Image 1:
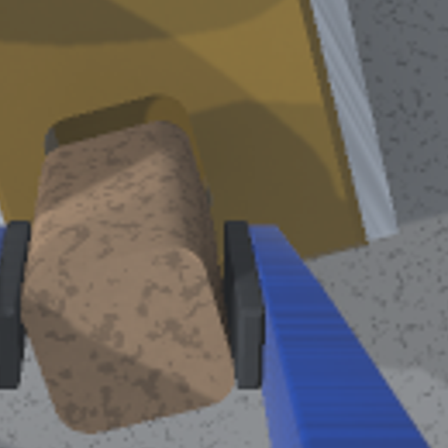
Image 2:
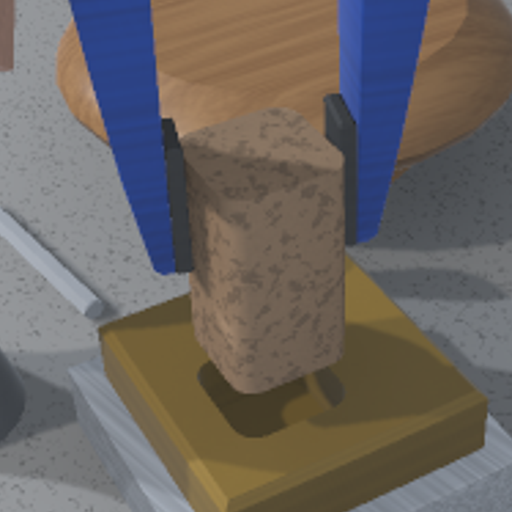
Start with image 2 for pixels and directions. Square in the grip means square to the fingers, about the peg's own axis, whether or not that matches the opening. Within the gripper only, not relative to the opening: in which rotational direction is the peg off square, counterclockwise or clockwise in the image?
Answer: Counterclockwise
